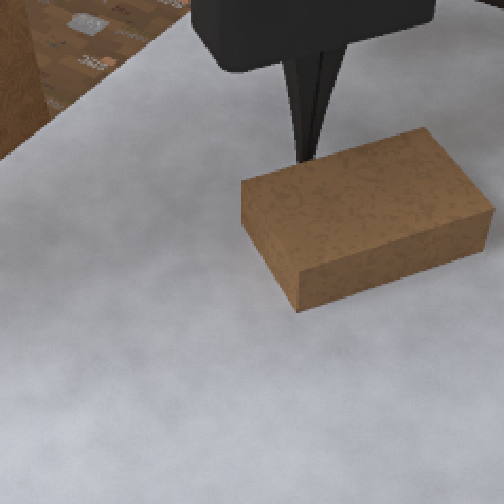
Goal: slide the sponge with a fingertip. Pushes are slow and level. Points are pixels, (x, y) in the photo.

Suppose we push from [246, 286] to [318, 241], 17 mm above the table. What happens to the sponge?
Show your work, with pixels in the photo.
In the photo, it goes mostly right.
The center of mass is at [363, 216].
The push's line passes through the center of mass.
Pushing right, through the center of mass, slides it with almost no turn.
Answer: It slides along with almost no turn.
